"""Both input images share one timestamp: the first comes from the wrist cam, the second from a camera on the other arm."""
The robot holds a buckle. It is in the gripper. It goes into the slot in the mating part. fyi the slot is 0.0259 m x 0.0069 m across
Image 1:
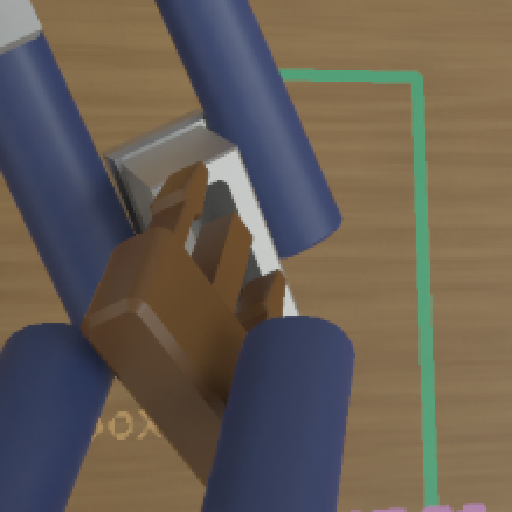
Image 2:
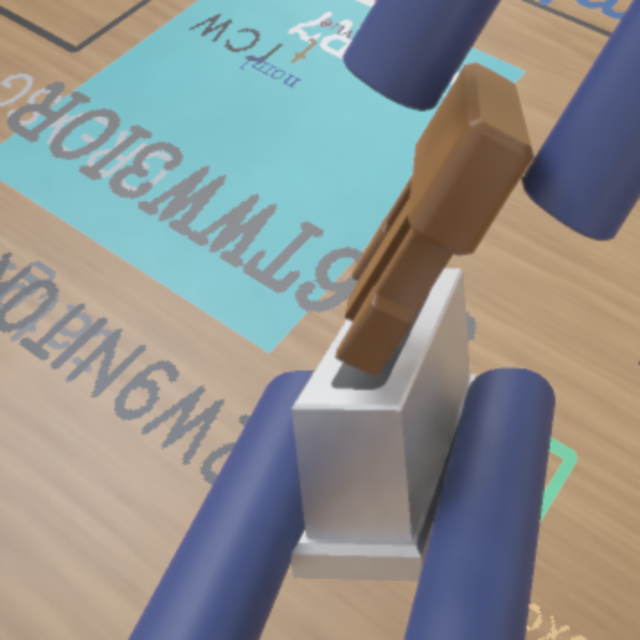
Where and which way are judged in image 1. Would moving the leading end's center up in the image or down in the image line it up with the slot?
Down
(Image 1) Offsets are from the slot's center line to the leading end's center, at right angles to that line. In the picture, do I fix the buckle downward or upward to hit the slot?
Fix it downward in the picture.
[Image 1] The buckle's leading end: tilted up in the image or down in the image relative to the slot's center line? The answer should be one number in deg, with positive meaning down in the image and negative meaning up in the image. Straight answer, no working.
-20
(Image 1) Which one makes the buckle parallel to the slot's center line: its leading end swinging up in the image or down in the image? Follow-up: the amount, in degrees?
20 degrees down
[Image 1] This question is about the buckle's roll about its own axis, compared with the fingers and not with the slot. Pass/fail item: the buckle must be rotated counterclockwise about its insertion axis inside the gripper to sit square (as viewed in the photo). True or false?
False
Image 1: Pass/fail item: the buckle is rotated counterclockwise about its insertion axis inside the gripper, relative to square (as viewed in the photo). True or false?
True
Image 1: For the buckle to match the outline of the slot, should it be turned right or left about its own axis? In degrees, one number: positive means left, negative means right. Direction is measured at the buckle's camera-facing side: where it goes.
-13
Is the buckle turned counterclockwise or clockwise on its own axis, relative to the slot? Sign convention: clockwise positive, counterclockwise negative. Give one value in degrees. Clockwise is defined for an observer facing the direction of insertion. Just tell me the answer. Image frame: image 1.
-13
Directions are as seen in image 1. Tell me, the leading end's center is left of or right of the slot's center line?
Left
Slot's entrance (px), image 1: (233, 269)
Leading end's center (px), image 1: (228, 229)
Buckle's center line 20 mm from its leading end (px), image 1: (198, 329)
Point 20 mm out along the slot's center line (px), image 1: (281, 311)
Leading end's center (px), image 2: (364, 319)
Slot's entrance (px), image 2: (387, 328)
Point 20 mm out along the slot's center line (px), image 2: (376, 190)
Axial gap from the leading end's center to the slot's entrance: 6.5 mm
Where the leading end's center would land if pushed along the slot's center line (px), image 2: (368, 365)
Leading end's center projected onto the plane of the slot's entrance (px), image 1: (214, 218)
